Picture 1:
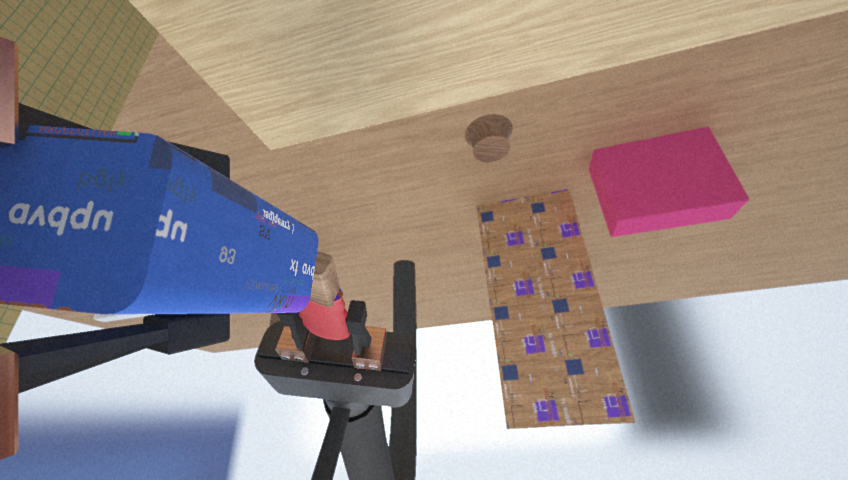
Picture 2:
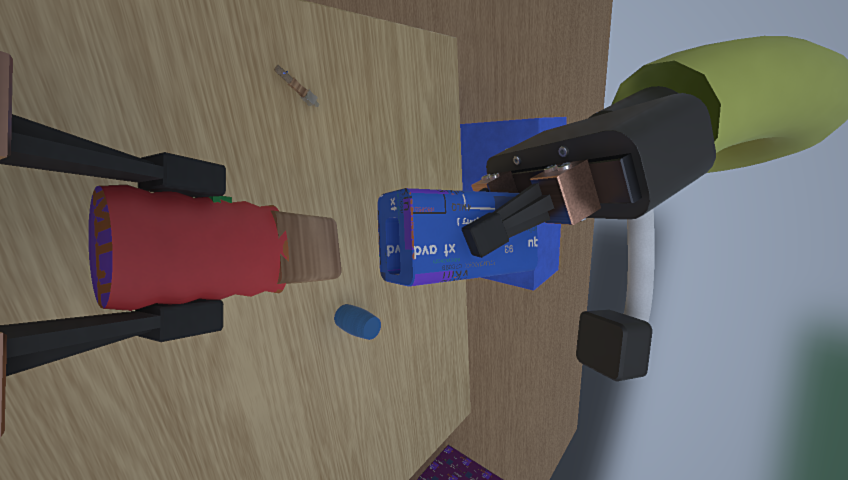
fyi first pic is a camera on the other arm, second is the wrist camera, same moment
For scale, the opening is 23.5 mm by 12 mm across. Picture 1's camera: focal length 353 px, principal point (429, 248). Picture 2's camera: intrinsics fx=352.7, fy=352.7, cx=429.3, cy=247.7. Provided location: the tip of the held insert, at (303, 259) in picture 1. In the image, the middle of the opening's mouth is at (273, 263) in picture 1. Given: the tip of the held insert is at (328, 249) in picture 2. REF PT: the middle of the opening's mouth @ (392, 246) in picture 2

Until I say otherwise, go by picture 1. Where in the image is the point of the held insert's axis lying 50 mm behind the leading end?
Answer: (323, 314)

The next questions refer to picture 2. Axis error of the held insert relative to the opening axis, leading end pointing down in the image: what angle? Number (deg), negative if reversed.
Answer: +3

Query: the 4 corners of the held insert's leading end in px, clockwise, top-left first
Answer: (314, 223), (336, 218), (342, 276), (320, 279)

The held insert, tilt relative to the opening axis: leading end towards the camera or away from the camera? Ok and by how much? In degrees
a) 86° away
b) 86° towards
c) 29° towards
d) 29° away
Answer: d

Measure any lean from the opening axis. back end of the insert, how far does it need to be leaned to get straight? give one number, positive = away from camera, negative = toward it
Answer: +29°

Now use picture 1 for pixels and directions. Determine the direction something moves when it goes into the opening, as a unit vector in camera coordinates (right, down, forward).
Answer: [-0.05, -0.18, -0.98]

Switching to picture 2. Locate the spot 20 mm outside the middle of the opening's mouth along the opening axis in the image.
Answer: (345, 248)

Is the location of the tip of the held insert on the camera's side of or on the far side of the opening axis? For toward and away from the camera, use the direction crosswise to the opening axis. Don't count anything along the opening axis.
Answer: Far side

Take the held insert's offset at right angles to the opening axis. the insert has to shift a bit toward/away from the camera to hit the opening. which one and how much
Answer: toward, 5 mm

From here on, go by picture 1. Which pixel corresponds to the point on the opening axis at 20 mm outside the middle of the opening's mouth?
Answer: (296, 269)

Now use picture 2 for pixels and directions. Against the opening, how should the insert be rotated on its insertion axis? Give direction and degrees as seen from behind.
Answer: Clockwise 9°

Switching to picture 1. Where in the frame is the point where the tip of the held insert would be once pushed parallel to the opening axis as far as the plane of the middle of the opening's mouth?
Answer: (275, 249)

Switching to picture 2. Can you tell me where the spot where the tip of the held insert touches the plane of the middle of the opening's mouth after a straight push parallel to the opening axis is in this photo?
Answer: (387, 246)

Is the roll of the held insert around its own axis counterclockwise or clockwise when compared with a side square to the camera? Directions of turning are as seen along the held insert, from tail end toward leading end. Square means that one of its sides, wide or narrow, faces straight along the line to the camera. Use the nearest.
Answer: Counterclockwise

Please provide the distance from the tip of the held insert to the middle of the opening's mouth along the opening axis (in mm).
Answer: 25 mm

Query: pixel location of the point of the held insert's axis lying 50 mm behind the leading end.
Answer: (188, 247)

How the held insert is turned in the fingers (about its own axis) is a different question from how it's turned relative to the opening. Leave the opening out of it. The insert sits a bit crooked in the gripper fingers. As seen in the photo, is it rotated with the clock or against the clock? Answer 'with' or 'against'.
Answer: against

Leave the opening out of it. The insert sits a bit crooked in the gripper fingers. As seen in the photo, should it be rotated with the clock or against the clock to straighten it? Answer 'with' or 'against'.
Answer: with

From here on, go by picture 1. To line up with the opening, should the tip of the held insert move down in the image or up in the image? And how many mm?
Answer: Down, 5 mm
